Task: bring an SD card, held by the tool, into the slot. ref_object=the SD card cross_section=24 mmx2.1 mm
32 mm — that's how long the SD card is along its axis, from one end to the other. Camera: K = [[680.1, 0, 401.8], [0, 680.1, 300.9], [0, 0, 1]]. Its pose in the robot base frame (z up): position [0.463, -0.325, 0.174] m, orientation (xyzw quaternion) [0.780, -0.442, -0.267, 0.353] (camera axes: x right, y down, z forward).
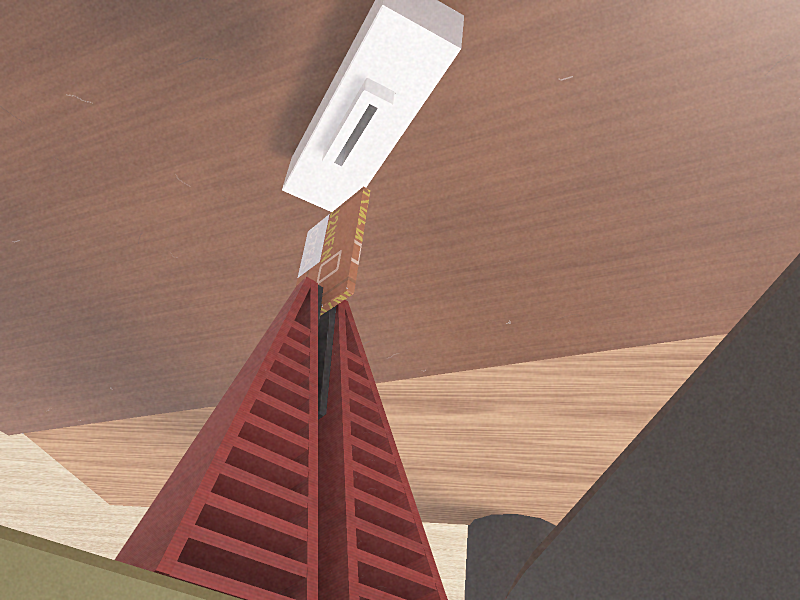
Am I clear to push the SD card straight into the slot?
Not yet. Twist the SD card 13° anticlockwise, as seen from its back end. Then slide it straight in.
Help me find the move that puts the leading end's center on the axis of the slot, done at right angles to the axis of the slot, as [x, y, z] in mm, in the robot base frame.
[-0.1, 0.0, 0.0]
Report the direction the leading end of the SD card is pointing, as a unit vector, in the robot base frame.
[0.02, 0.03, -1.00]
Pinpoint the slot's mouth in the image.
(354, 136)
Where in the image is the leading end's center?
(337, 211)
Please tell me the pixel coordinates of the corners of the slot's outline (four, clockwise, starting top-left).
(369, 103), (378, 108), (341, 166), (333, 162)
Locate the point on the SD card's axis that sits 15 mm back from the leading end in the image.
(329, 256)
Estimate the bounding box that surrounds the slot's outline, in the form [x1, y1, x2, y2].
[333, 103, 378, 166]
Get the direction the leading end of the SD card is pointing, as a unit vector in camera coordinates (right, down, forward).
[0.09, -0.81, 0.58]
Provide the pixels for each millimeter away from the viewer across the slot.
2.8
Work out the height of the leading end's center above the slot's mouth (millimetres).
30.0 mm
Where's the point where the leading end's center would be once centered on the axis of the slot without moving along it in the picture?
(337, 211)
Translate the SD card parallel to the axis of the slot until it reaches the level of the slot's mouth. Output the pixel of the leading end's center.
(355, 136)
